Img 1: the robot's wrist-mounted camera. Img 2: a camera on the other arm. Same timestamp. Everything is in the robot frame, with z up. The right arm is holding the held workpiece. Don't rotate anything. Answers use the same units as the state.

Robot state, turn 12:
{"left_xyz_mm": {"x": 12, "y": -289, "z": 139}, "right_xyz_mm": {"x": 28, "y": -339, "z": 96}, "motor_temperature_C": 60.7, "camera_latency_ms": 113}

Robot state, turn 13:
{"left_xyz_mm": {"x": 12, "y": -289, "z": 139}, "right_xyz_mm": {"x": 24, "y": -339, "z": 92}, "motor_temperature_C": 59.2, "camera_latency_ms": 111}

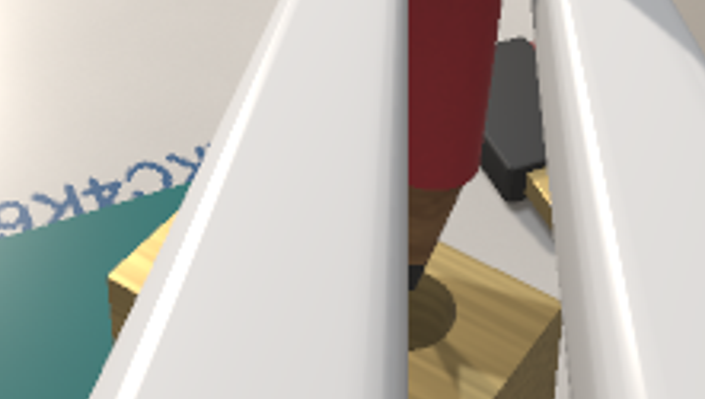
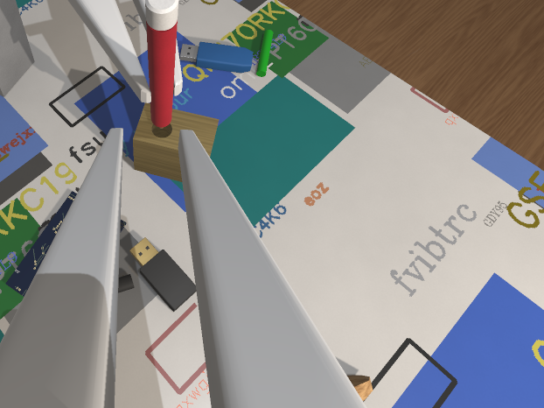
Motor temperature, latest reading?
59.2 C
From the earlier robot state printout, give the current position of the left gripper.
{"x": 12, "y": -289, "z": 139}
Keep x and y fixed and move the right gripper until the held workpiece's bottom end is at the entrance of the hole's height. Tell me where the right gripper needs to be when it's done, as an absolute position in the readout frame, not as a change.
{"x": 24, "y": -339, "z": 90}
